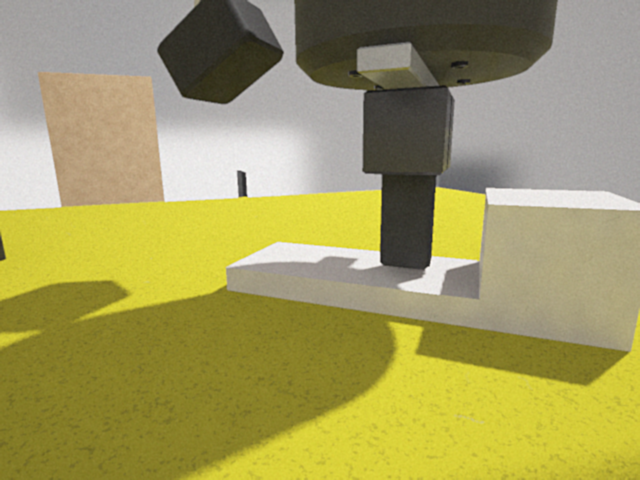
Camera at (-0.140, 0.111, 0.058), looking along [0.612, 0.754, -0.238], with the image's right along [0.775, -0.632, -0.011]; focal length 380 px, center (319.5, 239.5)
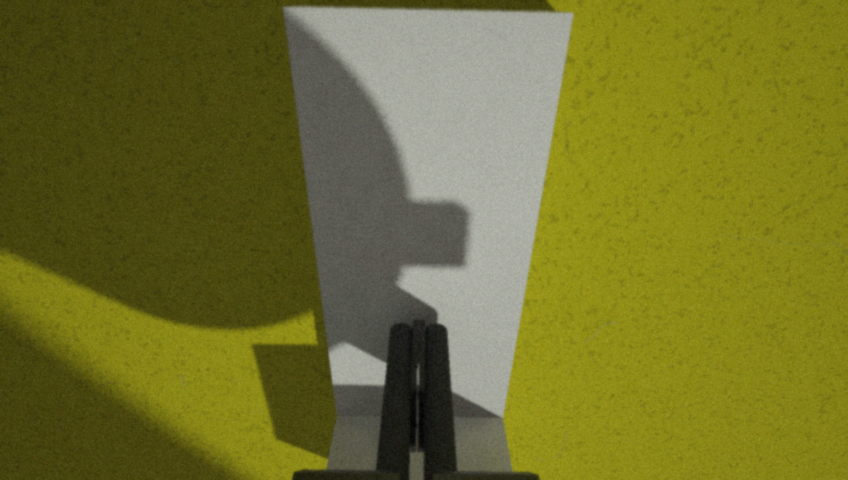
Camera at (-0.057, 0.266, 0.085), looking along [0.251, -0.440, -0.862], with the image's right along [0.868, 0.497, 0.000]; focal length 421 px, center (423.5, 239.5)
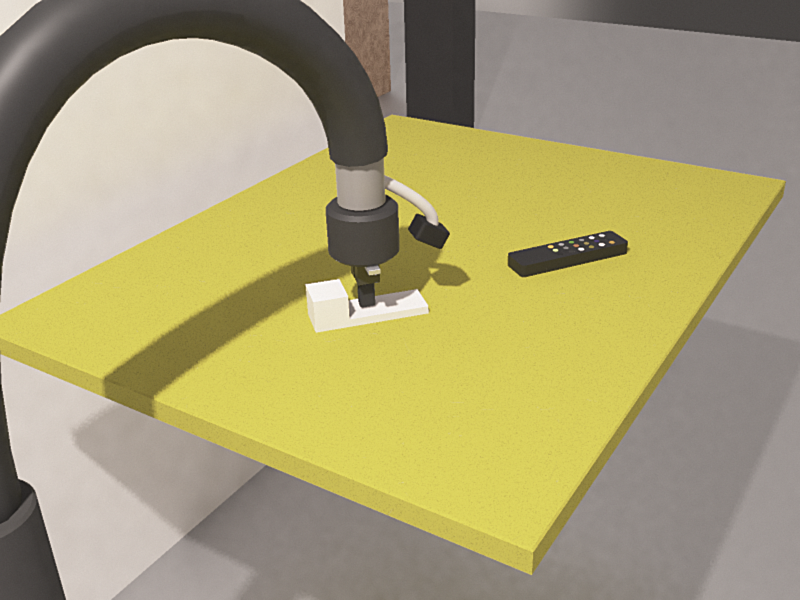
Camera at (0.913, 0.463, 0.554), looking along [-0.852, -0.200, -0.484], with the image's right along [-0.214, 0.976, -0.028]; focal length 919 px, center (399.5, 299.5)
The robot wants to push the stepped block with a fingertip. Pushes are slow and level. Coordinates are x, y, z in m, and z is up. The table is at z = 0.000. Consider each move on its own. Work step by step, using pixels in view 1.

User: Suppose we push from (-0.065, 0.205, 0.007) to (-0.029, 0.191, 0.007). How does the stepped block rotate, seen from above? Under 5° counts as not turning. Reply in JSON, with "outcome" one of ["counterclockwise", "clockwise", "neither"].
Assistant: Center of mass: (466, 264)
Path: (316, 303) to (417, 289)
Looking along the push, its line passes 0.001 m left of the center of mass.
The fingertip meets that side 50° from head-on, so it slides along it, and the force ends up left of the center of mass.
That turns it clockwise.
Answer: {"outcome": "clockwise"}

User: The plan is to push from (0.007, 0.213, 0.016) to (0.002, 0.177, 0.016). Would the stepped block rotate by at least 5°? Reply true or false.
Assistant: Center of mass: (466, 264)
Path: (426, 239) to (498, 258)
Looking along the push, its line passes 0.014 m left of the center of mass.
Pushing on the left turns it clockwise.
Answer: true
